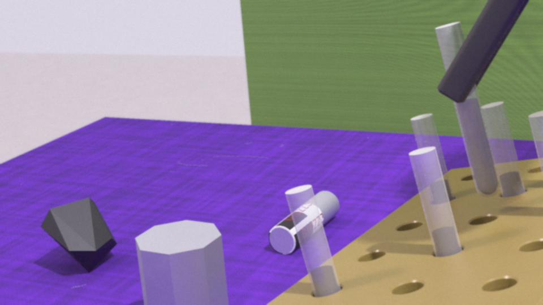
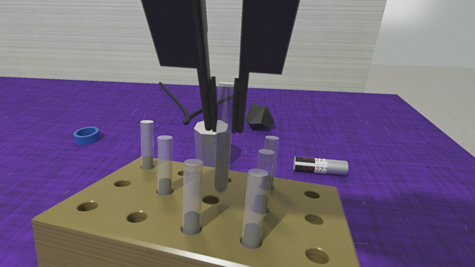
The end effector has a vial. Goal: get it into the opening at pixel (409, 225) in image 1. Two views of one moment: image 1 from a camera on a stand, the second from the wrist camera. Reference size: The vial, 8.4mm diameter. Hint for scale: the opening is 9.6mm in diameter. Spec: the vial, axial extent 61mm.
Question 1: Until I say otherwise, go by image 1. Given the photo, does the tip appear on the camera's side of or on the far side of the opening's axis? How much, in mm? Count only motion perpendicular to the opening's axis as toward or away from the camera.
9.5 mm to the camera's side

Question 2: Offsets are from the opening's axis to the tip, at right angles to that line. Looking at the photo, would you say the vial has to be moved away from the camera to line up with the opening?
Yes

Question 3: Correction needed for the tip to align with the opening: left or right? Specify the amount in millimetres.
29.7 mm left

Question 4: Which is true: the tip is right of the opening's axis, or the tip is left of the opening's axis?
Right
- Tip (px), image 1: (490, 196)
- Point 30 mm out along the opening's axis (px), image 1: (388, 146)
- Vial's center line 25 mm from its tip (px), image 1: (473, 126)
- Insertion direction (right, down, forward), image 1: [0.27, 0.95, 0.16]
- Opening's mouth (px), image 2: (224, 179)
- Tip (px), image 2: (220, 192)
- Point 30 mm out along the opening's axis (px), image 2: (227, 136)
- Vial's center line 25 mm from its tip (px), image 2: (222, 150)
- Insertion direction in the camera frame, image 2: [-0.07, 0.96, 0.26]
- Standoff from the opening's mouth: 6.2 mm
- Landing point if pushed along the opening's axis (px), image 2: (219, 202)
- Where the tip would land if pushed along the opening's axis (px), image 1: (494, 213)

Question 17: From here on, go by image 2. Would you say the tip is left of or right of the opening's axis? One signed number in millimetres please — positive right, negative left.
-2.0
